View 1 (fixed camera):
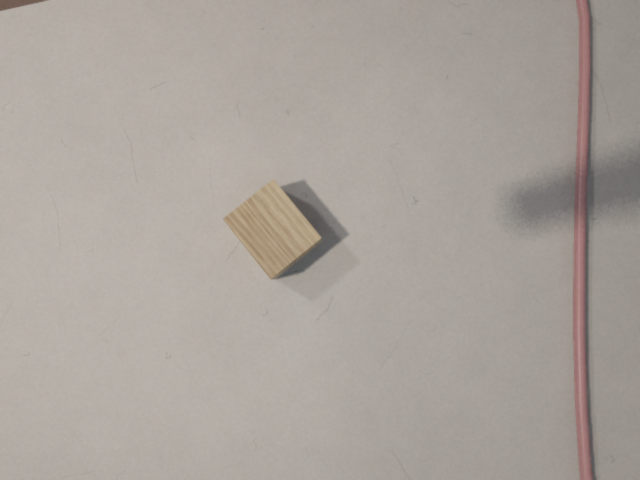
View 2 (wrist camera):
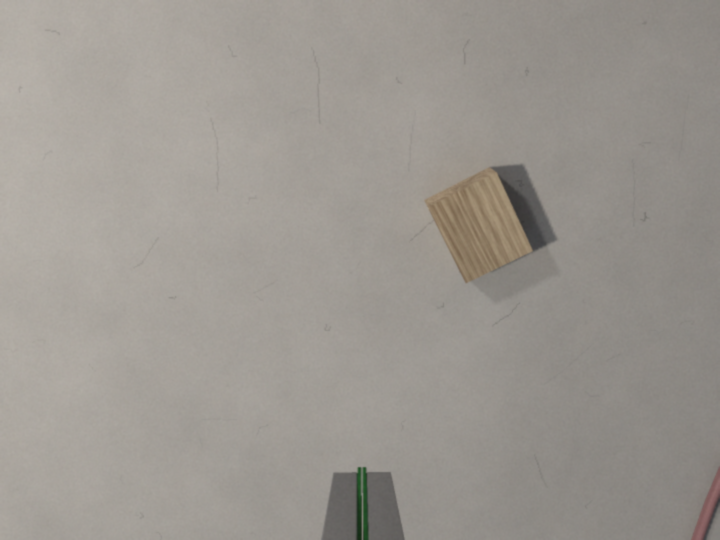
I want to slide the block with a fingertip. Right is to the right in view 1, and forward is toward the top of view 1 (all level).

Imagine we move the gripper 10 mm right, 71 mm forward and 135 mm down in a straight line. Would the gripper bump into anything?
No.
